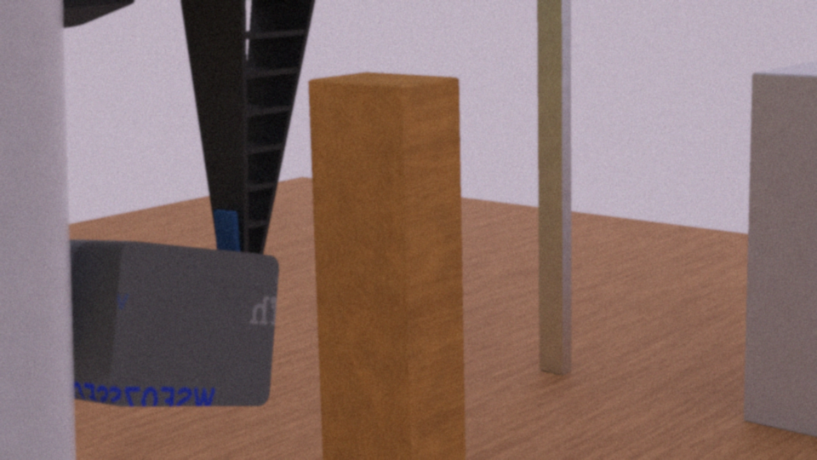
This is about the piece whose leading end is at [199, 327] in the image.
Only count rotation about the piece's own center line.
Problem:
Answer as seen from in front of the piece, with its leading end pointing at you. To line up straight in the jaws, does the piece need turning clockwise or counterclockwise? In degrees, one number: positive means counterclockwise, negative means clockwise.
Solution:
15
